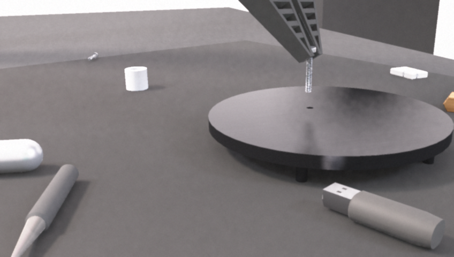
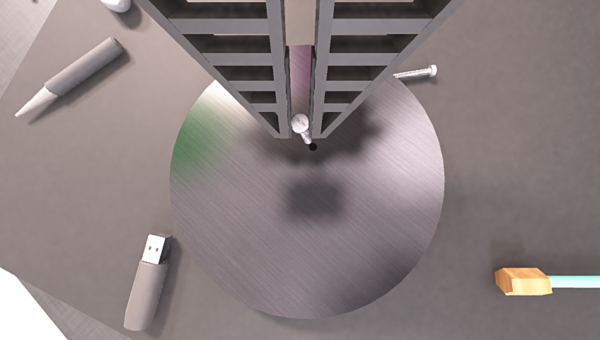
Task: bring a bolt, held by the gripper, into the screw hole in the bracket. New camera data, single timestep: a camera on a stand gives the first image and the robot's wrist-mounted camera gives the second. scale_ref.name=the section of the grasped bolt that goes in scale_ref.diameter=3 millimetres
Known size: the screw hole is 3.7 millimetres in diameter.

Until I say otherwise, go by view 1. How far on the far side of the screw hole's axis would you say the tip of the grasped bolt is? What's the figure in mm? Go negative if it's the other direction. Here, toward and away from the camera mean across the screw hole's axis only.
-1.6
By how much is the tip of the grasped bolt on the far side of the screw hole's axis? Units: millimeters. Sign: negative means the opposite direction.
-1.6
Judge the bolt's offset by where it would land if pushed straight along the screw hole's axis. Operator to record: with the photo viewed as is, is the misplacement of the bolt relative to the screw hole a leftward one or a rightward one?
Leftward
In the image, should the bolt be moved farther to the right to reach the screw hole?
Yes
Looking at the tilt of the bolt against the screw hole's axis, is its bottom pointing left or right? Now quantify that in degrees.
1° left
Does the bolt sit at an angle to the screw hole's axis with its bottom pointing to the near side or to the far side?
far side
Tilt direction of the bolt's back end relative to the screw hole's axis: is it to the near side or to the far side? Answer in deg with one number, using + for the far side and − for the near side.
-5
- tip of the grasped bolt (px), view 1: (308, 91)
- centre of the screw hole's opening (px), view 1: (309, 107)
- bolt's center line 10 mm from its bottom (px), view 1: (309, 73)
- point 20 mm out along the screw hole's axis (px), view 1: (311, 70)
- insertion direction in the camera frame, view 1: [0.02, 0.95, 0.31]
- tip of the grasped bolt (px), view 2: (308, 140)
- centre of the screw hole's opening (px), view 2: (313, 146)
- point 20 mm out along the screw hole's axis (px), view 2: (312, 133)
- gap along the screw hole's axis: 9.2 mm
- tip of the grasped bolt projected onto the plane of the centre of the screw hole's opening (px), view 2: (308, 145)
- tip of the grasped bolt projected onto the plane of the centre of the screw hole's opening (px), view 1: (307, 108)
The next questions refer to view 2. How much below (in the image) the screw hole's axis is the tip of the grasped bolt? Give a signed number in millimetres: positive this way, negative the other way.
-0.4
